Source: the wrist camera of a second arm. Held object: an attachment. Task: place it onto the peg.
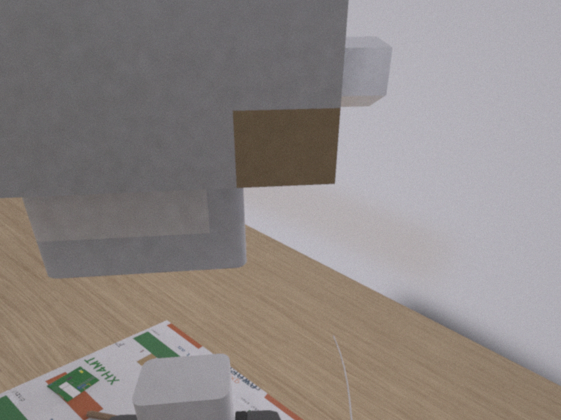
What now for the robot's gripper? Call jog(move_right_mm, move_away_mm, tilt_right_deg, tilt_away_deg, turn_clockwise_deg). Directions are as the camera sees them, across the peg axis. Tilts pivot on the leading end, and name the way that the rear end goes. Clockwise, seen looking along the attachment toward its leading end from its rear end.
jog(0.1, 0.0, 0, 0, 0)

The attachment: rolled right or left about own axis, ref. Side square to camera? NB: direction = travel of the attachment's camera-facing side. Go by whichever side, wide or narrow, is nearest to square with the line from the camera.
Left

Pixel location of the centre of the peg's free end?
(184, 377)

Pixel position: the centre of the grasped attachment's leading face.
(161, 241)

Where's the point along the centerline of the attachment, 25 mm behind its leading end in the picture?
(130, 45)

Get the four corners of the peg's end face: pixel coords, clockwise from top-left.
(144, 359), (229, 352), (229, 398), (129, 406)

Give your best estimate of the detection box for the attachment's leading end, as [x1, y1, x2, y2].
[44, 215, 247, 280]

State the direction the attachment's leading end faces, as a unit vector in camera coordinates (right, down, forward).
[0.02, 0.91, 0.41]

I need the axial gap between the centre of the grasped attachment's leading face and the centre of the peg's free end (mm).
27.0 mm

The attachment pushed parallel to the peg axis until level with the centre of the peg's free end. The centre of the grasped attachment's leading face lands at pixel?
(183, 377)
